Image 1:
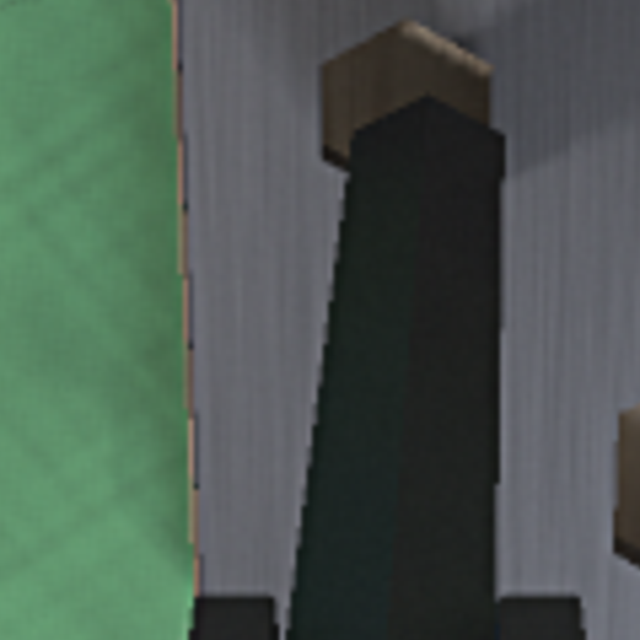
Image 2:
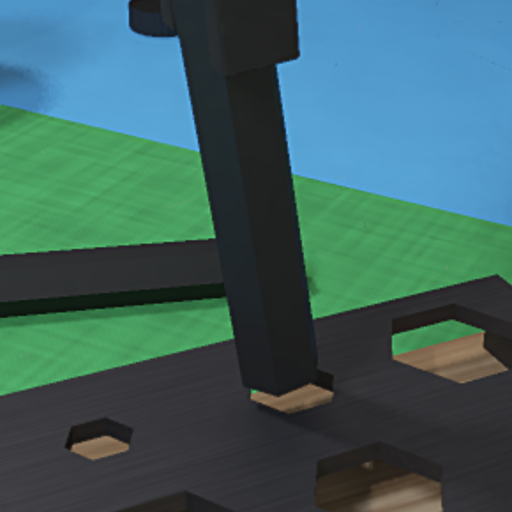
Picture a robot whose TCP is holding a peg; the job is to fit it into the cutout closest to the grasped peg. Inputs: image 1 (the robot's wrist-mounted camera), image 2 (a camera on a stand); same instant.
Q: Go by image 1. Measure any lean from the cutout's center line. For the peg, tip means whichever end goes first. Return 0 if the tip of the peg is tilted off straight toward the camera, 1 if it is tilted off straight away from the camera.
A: 0
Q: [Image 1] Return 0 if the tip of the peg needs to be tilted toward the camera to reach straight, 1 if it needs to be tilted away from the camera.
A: 1
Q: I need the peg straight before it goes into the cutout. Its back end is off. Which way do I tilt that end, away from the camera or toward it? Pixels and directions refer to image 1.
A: Toward the camera.
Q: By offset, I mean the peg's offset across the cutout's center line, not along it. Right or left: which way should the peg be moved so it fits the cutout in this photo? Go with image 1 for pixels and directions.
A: left
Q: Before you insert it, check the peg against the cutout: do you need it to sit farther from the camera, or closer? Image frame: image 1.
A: Closer
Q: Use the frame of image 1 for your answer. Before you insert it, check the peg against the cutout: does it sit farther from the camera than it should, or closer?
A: Farther
